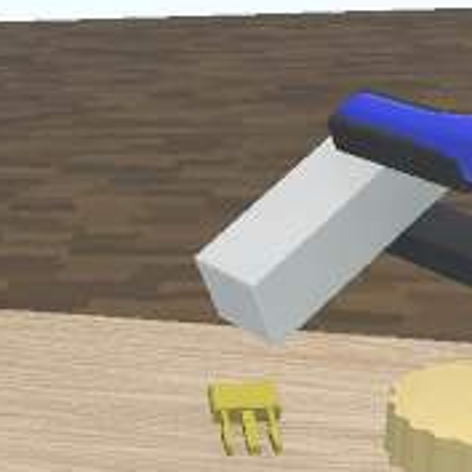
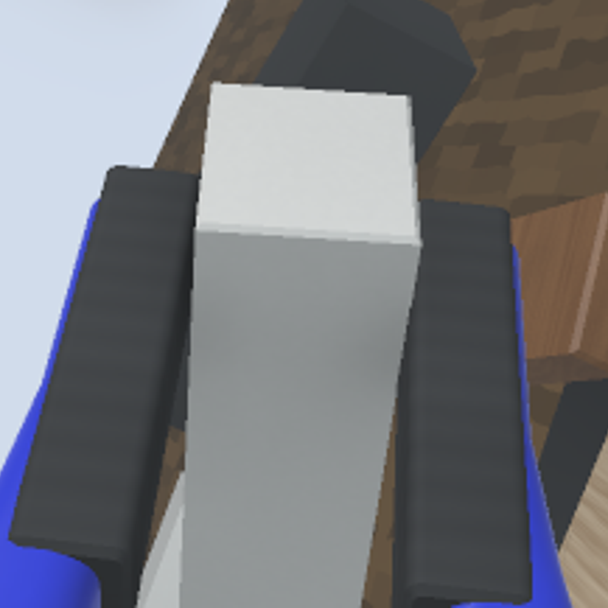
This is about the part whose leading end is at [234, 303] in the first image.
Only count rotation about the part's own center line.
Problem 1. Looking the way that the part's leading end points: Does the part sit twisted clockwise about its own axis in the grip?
no

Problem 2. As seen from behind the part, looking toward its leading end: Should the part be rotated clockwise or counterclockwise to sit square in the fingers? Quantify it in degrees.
clockwise, 3°

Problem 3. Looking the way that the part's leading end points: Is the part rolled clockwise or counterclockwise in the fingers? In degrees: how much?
counterclockwise, 3°
